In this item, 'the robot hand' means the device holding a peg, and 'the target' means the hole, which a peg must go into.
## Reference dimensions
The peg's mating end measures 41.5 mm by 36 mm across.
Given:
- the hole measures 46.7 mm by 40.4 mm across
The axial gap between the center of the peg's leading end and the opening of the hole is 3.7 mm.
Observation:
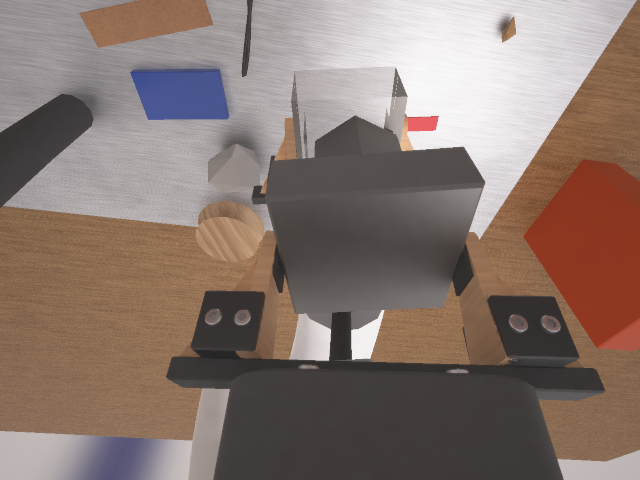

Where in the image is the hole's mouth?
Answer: (347, 155)

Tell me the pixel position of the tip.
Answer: (355, 157)

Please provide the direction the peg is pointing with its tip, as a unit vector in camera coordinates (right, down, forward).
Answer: [0.00, -0.71, 0.70]

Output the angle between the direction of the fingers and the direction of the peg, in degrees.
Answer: 9°

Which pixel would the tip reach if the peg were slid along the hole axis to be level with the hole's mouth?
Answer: (354, 152)

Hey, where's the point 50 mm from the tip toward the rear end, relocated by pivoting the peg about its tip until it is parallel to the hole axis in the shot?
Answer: (365, 236)

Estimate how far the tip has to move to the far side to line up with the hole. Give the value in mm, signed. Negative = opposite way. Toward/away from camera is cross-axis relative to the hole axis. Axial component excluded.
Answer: +0.8

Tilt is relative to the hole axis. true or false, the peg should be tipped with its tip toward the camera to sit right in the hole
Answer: true

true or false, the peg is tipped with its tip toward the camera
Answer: false

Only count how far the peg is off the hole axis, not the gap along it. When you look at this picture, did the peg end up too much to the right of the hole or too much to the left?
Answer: right

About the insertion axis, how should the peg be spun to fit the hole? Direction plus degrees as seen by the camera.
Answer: CW 3°

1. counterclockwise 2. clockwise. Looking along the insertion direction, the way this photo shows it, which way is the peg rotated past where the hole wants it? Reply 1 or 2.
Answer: 1
